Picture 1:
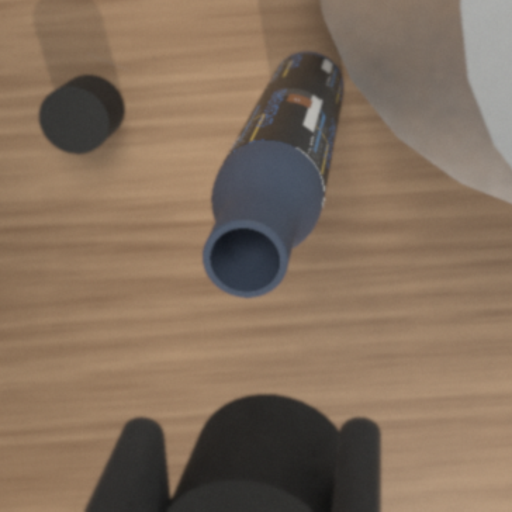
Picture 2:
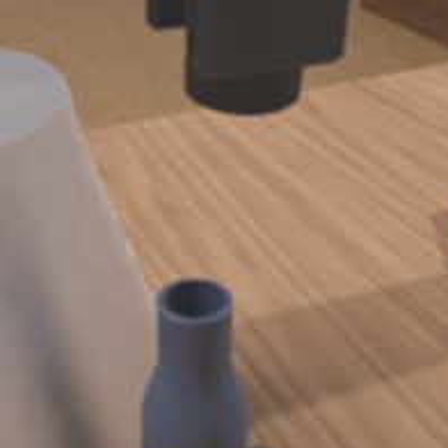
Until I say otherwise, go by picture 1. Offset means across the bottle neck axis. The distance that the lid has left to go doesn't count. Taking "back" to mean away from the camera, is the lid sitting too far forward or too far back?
too far back

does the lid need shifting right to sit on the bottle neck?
no

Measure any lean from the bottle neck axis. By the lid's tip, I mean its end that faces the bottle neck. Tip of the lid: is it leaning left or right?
Right.

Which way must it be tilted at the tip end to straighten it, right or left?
left

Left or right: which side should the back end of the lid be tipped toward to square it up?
Right
